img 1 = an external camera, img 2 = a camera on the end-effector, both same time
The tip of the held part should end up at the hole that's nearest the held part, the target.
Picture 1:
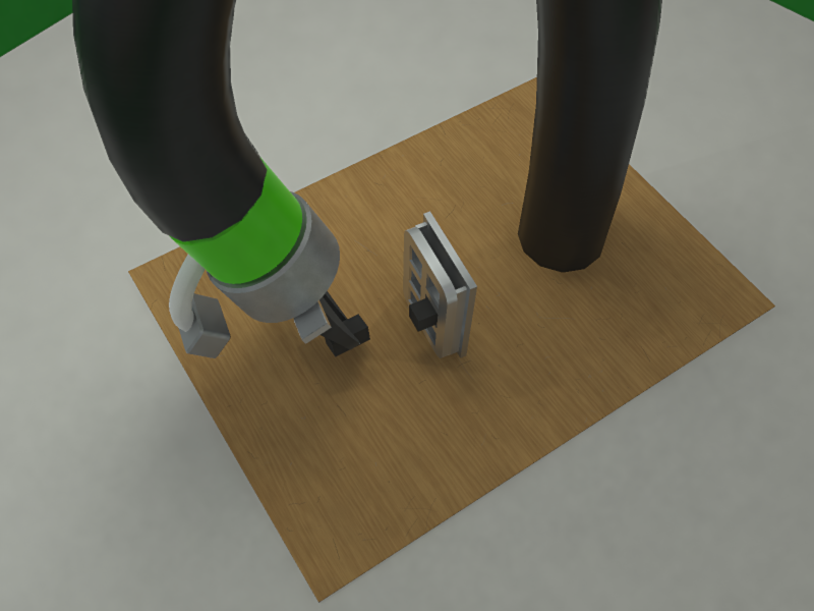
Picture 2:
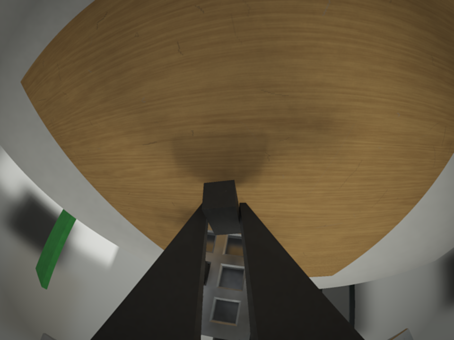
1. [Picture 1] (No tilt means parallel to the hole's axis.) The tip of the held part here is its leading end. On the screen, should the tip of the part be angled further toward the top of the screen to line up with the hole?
No
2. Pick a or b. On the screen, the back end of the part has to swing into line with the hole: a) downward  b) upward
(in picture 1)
b
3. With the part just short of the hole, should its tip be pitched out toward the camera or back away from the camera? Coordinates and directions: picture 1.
Out toward the camera
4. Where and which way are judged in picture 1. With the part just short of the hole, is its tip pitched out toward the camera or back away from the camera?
Back away from the camera
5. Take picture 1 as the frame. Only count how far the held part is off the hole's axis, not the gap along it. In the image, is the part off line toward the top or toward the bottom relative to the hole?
Toward the bottom
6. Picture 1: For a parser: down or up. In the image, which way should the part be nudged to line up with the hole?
up
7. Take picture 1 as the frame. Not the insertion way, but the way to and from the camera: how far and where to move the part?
3.7 mm farther from the camera
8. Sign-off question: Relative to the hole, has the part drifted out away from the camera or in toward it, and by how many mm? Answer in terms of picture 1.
In toward the camera, 3.7 mm
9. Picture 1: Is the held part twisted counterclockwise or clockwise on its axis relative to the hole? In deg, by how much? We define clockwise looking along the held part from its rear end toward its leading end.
11° counterclockwise
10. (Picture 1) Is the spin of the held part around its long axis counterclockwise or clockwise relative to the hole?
counterclockwise
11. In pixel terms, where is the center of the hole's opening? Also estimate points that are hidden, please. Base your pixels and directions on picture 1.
(413, 302)
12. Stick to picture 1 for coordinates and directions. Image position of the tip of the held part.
(364, 326)
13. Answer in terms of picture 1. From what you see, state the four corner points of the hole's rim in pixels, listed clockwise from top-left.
(409, 288), (419, 305), (418, 316), (408, 300)
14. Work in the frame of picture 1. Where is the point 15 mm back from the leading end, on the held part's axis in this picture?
(346, 335)
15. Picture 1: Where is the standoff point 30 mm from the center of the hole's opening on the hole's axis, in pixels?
(378, 317)
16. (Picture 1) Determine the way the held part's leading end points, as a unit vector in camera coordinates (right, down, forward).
[0.86, -0.42, 0.29]
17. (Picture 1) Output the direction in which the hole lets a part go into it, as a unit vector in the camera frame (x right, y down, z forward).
[0.90, -0.36, 0.24]
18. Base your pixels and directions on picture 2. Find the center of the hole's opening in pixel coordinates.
(236, 244)
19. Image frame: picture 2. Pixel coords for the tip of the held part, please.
(227, 222)
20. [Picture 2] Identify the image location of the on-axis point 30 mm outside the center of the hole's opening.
(235, 229)
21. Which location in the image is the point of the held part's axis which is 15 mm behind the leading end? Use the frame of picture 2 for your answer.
(223, 210)
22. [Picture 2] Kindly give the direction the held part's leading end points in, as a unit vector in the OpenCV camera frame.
[0.14, 0.68, 0.72]
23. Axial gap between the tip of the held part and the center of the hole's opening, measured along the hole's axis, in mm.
43.3 mm
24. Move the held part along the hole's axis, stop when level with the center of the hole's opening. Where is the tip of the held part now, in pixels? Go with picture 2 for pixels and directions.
(231, 246)
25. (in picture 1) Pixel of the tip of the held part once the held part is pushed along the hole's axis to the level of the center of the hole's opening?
(416, 305)
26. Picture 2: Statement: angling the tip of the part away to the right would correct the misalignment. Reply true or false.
false
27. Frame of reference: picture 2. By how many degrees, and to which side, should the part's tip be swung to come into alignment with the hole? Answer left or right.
5 degrees, left
